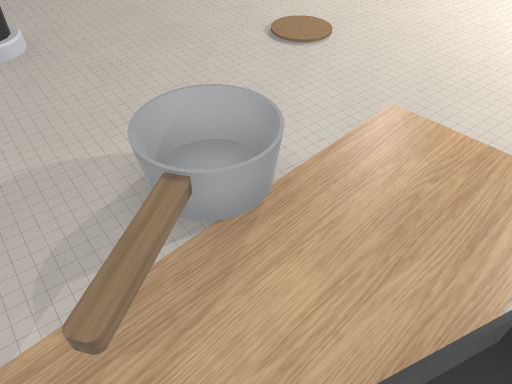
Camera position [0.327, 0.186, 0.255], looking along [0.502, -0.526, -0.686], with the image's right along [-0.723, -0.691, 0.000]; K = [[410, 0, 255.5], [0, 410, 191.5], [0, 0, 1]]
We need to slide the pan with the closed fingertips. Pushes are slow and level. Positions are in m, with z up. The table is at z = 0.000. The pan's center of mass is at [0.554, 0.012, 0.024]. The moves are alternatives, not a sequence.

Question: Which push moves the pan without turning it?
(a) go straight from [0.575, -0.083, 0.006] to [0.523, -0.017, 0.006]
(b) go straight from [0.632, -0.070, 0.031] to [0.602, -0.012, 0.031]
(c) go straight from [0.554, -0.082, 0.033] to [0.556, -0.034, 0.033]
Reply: (c)

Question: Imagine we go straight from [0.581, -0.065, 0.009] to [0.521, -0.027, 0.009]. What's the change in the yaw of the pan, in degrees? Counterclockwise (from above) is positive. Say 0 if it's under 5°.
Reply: -34

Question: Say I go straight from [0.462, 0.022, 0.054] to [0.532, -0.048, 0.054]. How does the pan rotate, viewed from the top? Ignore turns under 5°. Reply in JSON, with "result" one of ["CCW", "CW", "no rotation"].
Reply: {"result": "CCW"}

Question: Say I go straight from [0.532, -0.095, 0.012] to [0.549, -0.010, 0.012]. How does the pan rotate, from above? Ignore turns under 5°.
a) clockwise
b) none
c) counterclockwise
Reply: b

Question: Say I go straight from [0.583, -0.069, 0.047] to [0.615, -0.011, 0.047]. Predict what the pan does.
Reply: It slides, and turns counterclockwise by about 30° (seen from above).

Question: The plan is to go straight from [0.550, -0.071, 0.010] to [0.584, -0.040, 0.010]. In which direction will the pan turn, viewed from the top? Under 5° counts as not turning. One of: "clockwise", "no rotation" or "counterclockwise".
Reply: counterclockwise

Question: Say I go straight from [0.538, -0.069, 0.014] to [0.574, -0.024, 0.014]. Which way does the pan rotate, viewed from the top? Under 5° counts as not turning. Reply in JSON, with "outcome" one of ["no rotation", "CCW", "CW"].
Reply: {"outcome": "CCW"}

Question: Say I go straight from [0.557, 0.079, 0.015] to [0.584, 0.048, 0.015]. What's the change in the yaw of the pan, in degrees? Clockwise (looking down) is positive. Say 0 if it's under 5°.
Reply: 24

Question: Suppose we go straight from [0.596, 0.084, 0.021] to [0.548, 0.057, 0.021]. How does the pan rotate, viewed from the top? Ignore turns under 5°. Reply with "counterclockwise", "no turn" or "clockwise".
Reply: counterclockwise

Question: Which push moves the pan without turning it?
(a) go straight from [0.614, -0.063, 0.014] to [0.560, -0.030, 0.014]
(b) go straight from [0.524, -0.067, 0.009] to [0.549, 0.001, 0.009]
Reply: (b)
